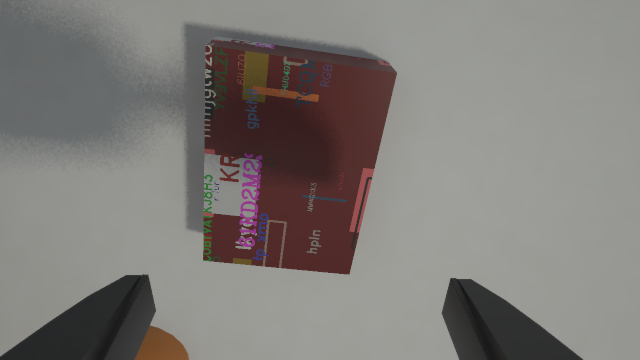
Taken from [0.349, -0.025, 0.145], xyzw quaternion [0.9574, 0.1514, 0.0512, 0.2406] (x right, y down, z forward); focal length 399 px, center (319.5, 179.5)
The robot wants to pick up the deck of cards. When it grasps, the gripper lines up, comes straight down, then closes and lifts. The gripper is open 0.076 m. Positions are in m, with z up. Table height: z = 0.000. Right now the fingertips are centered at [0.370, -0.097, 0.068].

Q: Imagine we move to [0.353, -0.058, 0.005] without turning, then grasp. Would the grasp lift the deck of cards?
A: Yes
